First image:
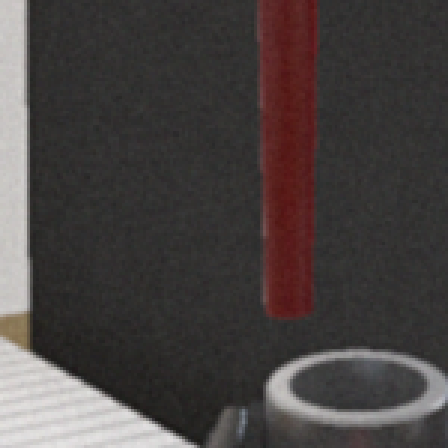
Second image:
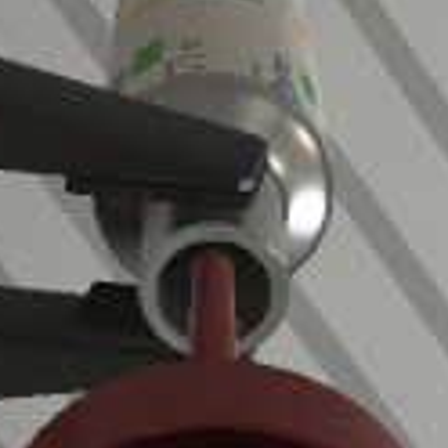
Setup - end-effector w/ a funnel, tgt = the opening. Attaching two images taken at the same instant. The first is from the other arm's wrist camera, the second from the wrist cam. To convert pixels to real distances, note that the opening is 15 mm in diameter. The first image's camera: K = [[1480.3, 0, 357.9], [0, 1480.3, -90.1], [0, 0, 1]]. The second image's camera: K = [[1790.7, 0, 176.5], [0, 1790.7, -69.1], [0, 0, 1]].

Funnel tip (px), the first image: (288, 310)
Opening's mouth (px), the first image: (358, 383)
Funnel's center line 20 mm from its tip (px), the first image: (287, 122)
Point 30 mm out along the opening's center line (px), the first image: (358, 102)
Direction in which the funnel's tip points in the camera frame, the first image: [0.00, 1.00, 0.07]
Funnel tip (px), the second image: (212, 269)
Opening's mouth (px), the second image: (213, 292)
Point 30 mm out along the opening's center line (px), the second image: (215, 416)
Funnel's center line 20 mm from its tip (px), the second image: (213, 349)
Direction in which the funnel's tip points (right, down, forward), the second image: [0.02, -0.27, 0.96]
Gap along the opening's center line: 8 mm
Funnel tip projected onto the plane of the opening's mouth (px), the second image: (212, 240)
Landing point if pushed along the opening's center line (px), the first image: (288, 384)
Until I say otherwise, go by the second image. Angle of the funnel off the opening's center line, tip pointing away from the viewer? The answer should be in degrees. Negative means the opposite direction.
0
